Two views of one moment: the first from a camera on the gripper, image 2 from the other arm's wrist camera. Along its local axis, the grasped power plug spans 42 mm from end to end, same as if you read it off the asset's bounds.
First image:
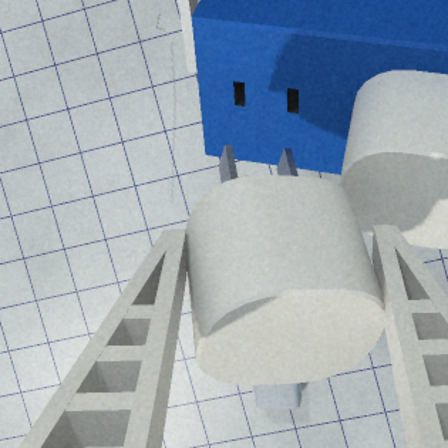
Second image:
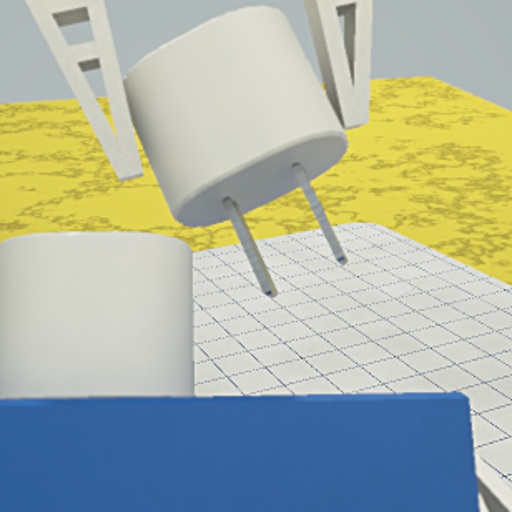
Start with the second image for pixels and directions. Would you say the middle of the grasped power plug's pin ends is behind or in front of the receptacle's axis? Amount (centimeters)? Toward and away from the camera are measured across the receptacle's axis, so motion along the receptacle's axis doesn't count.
In front, 0.10 cm
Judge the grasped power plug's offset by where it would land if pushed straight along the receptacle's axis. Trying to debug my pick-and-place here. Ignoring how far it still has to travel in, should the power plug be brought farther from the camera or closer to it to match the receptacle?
Farther
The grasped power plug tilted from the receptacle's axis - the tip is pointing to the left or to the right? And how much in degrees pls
Right, 22.0 deg
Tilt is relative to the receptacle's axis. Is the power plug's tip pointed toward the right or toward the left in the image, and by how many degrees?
Toward the right, 22.0°
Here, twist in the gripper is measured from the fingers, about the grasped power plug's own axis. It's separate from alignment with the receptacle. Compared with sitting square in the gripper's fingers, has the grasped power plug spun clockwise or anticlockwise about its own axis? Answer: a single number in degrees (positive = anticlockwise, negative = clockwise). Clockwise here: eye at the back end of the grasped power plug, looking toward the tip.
-15.7
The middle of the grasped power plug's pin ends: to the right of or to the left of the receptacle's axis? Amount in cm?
Left, 0.17 cm
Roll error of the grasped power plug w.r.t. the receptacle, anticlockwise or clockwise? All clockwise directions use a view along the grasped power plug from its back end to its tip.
Clockwise
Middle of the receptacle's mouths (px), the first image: [266, 97]
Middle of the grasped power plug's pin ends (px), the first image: [254, 155]
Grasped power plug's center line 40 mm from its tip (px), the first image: [291, 330]
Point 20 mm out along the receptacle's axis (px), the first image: [245, 159]
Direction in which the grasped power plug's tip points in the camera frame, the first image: [-0.18, -0.60, 0.78]
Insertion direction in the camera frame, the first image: [0.20, -0.59, 0.78]
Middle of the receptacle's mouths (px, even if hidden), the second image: [324, 400]
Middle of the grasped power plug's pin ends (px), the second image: [307, 279]
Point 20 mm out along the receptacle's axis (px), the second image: [317, 275]
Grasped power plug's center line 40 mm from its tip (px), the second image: [210, 71]
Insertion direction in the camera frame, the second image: [0.02, 0.96, -0.27]
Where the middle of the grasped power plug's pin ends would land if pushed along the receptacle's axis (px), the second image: [313, 400]
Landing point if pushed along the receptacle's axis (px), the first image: [273, 96]
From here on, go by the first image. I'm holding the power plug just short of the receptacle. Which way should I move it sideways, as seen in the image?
Left.
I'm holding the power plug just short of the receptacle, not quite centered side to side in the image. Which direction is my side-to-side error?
Rightward.
